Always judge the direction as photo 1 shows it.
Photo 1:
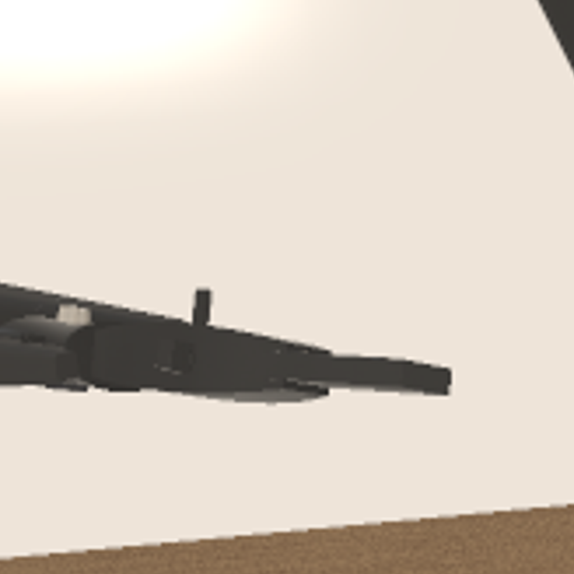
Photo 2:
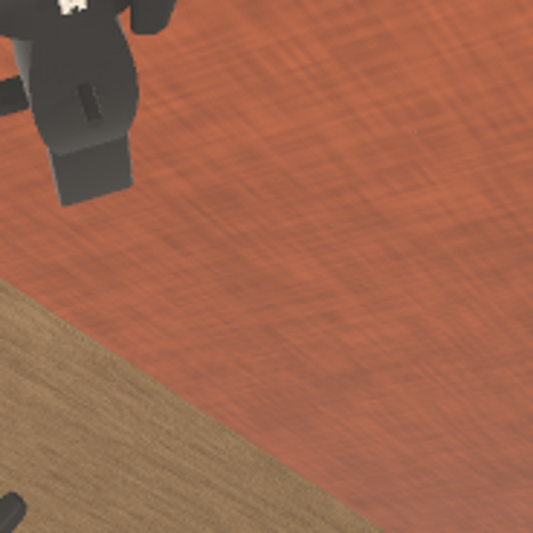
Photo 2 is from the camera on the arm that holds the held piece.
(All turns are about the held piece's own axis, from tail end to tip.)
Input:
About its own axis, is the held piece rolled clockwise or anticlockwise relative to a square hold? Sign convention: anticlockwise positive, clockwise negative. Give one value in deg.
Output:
-17.5
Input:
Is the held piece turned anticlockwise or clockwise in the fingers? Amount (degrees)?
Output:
17.5 degrees clockwise
